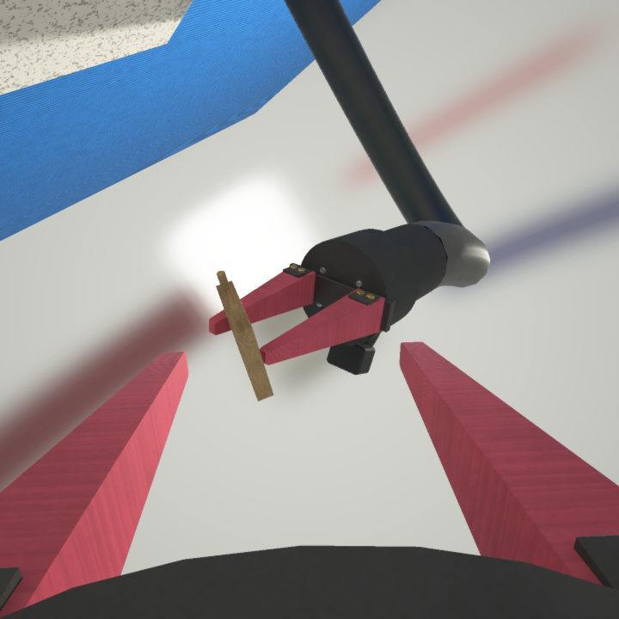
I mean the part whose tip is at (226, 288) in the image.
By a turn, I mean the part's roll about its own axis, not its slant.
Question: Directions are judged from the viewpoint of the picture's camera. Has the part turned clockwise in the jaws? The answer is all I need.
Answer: yes
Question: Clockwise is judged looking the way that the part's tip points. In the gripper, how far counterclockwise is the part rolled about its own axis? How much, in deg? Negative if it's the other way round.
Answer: 29.6
